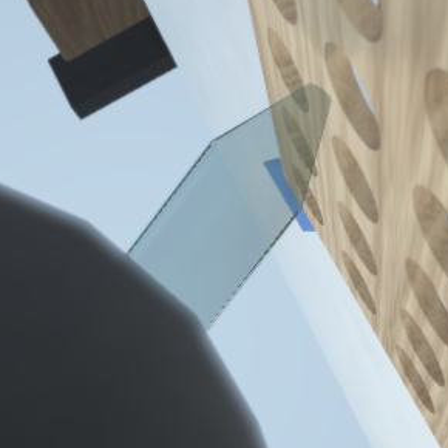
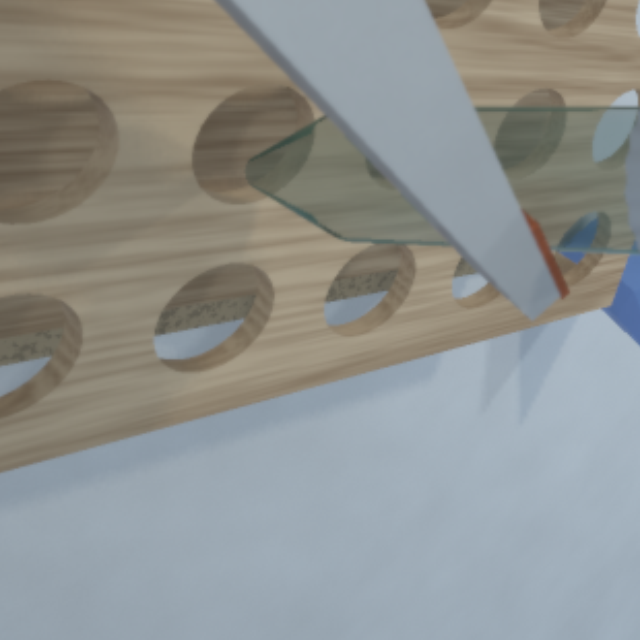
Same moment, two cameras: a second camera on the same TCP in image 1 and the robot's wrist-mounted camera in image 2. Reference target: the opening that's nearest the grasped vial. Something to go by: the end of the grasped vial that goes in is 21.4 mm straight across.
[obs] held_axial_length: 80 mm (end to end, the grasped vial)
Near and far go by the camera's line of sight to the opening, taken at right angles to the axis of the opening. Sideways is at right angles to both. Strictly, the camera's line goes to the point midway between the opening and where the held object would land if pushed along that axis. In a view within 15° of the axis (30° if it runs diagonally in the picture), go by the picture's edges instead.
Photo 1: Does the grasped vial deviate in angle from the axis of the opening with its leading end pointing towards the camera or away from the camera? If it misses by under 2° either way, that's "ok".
Away
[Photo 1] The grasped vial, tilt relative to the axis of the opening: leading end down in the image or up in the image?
Up
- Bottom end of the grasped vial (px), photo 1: [319, 92]
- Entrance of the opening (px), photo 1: [351, 97]
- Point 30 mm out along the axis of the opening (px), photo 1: [208, 173]
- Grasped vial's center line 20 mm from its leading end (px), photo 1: [253, 179]
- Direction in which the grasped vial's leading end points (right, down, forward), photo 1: [0.61, -0.79, -0.08]
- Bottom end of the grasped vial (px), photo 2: [258, 172]
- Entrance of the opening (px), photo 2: [256, 145]
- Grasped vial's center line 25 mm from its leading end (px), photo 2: [384, 175]
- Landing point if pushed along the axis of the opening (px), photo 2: [238, 158]
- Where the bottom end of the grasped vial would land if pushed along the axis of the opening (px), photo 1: [345, 79]
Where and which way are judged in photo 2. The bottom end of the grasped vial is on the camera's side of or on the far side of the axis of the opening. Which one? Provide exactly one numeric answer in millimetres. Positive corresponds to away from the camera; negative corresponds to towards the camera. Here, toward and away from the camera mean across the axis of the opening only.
-1.2
